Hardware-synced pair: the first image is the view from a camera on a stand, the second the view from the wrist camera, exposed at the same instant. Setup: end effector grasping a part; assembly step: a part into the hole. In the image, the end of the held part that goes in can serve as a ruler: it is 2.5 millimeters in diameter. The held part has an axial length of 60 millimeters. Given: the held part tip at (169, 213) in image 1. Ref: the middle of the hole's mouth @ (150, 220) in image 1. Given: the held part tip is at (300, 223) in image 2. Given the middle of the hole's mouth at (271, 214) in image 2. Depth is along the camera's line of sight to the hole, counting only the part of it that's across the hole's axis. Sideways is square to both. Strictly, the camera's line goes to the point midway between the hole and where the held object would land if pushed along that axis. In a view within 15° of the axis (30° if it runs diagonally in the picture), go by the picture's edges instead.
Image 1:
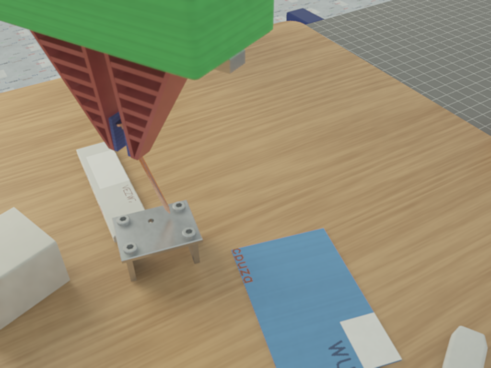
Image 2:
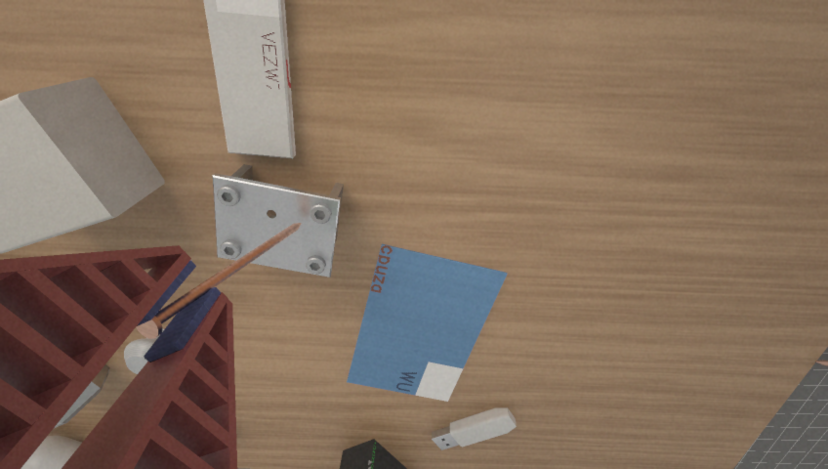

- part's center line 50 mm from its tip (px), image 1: (130, 138)
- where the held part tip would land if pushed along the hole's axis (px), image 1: (170, 216)
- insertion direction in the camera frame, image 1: [0.02, 0.77, 0.63]

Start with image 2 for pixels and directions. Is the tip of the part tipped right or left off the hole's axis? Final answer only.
right

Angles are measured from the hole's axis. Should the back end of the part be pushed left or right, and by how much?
Right, 15.3°
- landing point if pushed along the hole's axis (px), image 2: (302, 220)
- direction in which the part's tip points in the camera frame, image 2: [0.25, -0.36, 0.90]
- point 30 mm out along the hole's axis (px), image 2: (234, 265)
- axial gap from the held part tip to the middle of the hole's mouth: 1.9 mm

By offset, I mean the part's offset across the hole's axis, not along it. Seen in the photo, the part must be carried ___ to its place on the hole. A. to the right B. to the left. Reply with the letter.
B

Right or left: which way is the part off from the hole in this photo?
It's off to the right.
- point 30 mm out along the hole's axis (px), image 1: (142, 176)
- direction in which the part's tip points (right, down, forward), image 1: [0.28, 0.74, 0.61]
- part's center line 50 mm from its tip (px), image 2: (185, 300)

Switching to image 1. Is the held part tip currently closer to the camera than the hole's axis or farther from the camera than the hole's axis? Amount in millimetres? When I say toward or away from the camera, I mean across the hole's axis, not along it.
farther, 0.9 mm
